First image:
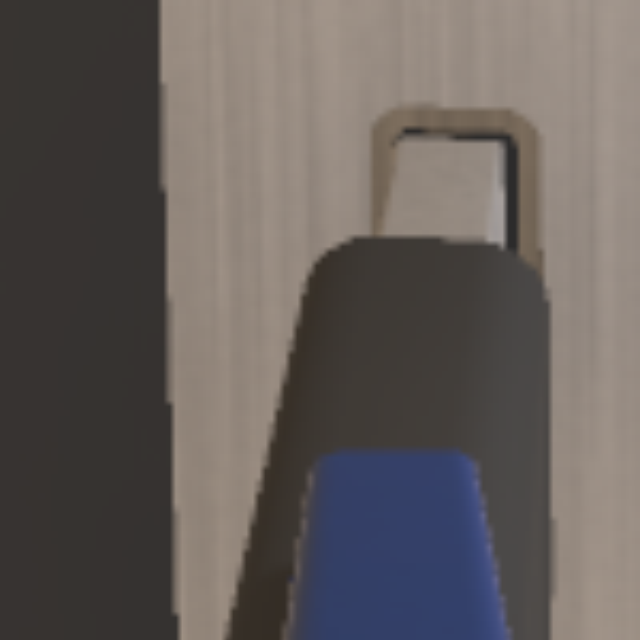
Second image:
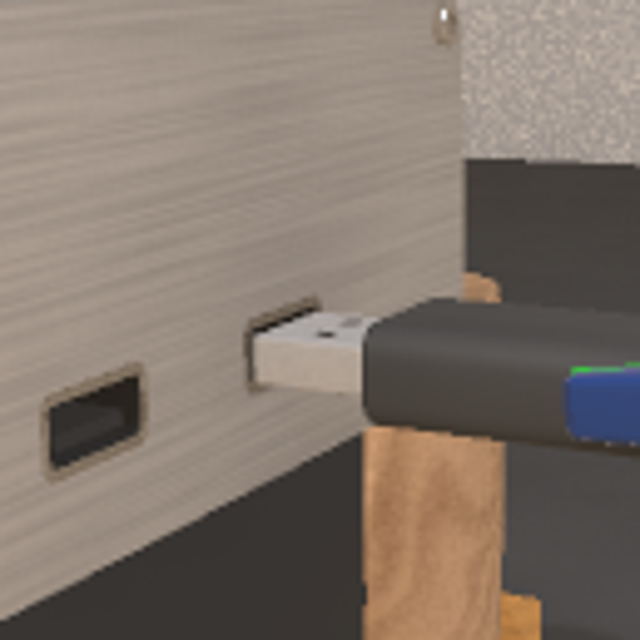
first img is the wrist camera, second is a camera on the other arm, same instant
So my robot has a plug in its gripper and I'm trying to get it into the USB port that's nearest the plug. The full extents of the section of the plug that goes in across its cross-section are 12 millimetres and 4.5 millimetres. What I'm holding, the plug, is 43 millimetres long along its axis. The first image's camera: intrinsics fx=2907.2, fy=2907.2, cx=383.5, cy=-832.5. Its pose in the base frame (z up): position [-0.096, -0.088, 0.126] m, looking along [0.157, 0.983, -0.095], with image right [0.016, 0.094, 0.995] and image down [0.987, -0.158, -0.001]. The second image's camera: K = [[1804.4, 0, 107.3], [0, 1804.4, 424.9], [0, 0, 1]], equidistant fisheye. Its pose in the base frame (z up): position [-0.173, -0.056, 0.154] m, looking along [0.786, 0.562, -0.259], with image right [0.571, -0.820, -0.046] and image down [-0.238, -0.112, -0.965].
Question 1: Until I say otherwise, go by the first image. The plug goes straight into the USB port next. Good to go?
Yes. It's lined up and straight, so guide it straight in.

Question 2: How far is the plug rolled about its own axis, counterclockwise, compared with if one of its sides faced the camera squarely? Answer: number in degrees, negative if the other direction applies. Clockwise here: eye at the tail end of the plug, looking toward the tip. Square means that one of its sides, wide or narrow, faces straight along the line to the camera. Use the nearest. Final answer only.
8
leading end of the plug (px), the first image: [451, 269]
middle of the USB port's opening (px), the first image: [457, 270]
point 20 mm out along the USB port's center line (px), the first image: [418, 571]
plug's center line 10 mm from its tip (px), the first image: [433, 406]
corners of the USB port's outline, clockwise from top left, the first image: [393, 128], [517, 131], [520, 411], [398, 407]
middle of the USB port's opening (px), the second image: [284, 344]
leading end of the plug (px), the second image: [285, 346]
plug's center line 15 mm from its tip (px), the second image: [431, 362]
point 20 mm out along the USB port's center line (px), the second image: [481, 364]
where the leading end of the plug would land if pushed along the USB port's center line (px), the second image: [283, 346]
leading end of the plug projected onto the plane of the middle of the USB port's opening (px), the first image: [452, 267]
